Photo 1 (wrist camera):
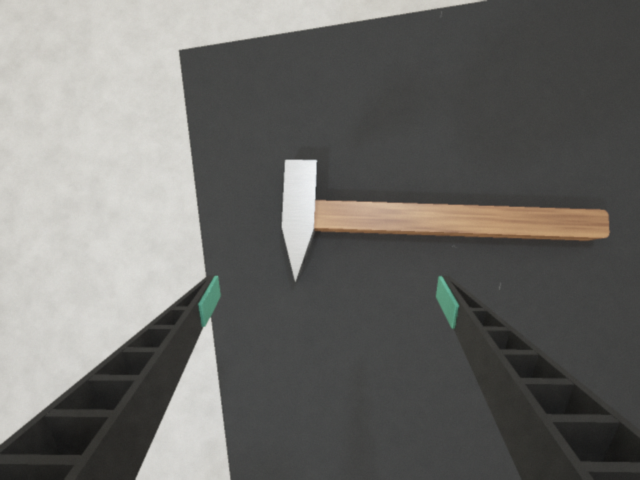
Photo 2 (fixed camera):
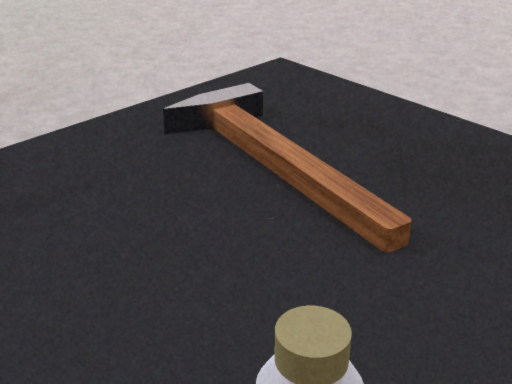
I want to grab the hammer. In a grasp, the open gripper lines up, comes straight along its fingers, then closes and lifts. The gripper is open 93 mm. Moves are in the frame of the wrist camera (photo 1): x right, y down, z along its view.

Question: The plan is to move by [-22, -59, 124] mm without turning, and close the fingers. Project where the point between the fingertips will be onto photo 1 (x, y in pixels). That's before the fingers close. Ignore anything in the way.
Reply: [296, 188]

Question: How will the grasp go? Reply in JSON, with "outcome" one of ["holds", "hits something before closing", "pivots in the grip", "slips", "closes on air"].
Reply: {"outcome": "closes on air"}

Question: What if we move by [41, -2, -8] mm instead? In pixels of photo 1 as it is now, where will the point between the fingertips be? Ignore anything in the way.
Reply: [428, 283]

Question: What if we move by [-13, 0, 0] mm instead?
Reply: [298, 286]
